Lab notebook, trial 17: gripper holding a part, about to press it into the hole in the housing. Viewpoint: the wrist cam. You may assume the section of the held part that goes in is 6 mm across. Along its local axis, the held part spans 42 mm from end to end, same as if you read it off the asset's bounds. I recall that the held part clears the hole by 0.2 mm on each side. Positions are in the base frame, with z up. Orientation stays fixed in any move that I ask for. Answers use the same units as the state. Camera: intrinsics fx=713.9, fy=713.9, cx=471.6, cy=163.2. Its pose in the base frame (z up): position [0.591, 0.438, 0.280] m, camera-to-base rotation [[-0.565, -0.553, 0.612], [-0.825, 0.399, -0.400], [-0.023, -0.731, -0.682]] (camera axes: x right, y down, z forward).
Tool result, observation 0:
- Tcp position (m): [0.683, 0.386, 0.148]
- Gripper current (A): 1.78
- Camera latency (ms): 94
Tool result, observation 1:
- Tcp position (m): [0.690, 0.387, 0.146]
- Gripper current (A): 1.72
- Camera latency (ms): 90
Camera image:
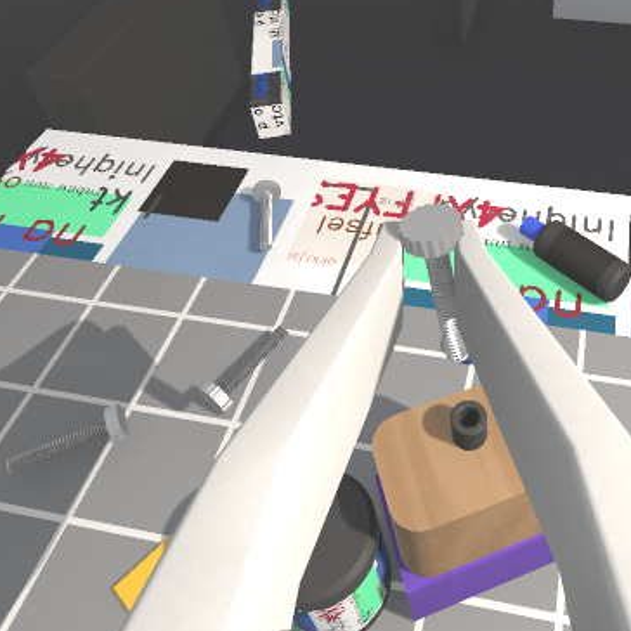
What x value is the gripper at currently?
0.690
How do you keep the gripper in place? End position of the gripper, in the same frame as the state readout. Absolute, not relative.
[0.690, 0.387, 0.146]
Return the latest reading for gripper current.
1.72 A
